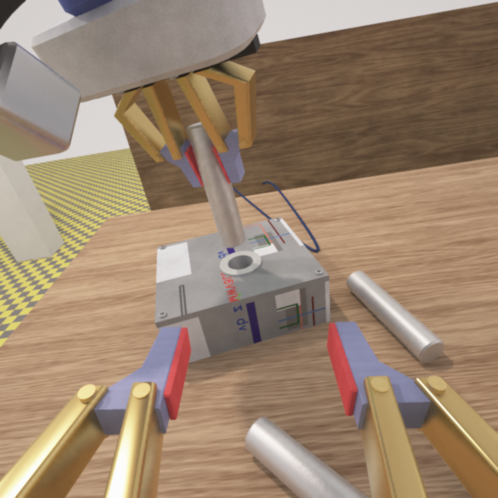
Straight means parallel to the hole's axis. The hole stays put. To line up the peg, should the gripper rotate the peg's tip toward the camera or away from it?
Rotate the tip 3° away from the camera.
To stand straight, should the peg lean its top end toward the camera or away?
toward
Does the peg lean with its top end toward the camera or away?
away
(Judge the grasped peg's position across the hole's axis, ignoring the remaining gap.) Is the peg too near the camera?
Yes
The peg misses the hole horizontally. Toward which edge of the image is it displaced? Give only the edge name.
left
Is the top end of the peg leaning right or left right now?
Left
